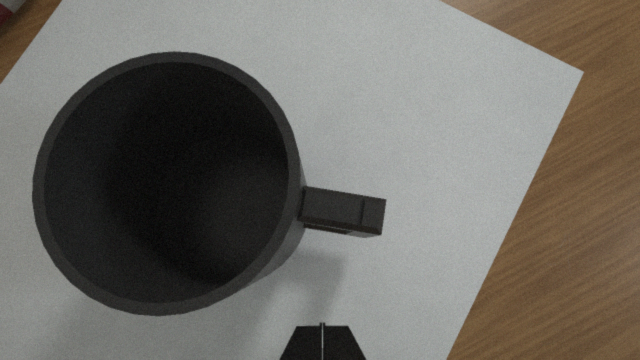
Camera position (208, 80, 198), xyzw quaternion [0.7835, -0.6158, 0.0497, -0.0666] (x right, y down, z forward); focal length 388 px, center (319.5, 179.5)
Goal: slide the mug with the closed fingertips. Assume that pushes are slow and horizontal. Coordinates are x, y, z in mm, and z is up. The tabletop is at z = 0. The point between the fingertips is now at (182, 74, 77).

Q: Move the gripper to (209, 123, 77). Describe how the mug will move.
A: It slides, and turns clockwise by about 20° (seen from above).

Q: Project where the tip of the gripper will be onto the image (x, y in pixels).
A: (190, 212)
